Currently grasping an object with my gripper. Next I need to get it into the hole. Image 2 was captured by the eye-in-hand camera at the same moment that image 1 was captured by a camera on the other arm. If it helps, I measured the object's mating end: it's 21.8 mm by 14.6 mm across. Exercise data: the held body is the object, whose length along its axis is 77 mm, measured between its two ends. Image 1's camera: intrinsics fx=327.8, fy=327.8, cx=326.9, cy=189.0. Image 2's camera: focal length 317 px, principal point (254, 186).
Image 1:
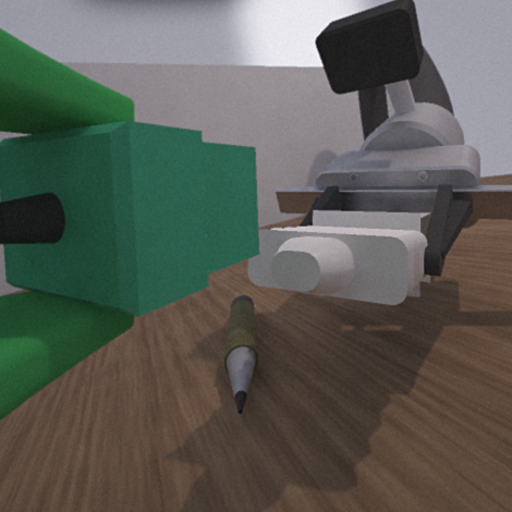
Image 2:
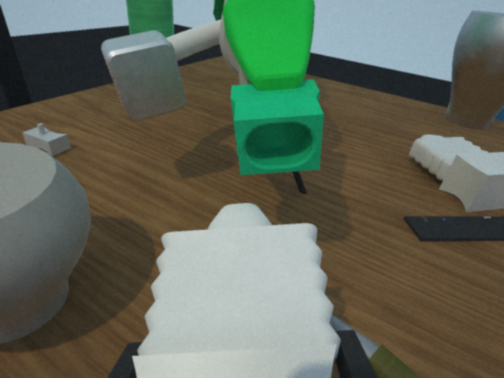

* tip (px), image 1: (294, 270)
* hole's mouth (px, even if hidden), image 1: (204, 200)
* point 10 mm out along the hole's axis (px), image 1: (234, 197)
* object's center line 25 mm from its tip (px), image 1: (335, 258)
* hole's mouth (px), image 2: (279, 146)
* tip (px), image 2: (240, 212)
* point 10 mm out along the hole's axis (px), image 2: (282, 162)
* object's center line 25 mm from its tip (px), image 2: (240, 276)
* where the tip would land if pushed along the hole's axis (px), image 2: (240, 189)
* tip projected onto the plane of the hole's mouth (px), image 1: (263, 287)
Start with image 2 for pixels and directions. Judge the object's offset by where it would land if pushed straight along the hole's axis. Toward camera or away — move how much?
18.2 mm toward the camera.
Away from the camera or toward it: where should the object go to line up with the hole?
Toward it
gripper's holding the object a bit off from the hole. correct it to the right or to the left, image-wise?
to the right
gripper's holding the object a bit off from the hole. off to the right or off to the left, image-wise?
to the left
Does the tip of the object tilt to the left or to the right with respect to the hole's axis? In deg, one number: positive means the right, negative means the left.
0
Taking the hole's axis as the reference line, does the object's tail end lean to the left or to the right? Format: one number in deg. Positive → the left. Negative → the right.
0
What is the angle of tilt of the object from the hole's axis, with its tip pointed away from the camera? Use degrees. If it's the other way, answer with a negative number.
-7
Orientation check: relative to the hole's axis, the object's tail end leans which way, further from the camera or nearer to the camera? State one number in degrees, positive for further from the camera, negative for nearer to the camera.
7
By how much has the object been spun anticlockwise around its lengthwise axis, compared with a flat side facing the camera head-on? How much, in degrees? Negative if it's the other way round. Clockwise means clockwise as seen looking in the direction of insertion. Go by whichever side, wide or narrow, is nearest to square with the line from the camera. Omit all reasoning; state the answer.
5
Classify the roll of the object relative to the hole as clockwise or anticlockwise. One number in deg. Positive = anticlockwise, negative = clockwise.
0
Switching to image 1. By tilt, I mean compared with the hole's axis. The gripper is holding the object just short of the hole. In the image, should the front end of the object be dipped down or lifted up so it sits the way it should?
down
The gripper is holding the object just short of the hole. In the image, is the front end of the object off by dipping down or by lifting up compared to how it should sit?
up
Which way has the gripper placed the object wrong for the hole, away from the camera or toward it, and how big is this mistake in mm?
Toward the camera, 9.7 mm.
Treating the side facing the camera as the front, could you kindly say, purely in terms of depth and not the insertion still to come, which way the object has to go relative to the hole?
Toward the back
